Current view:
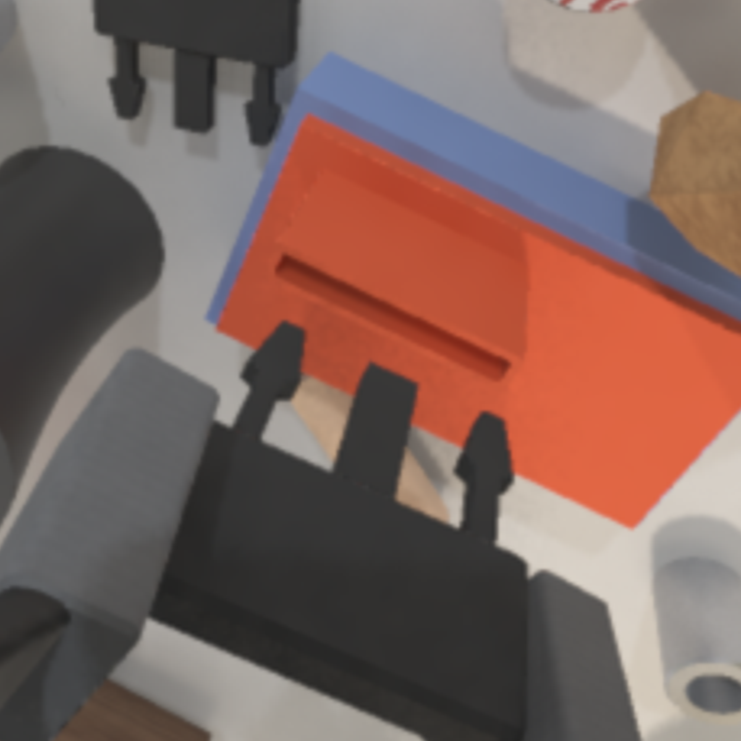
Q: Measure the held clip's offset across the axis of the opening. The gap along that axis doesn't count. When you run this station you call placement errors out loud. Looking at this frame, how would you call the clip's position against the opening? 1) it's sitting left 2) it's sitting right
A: 2
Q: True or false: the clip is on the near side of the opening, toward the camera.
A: False
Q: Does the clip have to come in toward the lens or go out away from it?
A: in
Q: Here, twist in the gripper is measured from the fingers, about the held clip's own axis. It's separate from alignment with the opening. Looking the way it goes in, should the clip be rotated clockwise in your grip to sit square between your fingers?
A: Yes
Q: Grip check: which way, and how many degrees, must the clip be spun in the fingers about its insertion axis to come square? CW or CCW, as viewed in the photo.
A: CW 13°
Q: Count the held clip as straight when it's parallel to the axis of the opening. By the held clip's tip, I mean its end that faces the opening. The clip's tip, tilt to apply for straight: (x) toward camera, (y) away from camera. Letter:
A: y
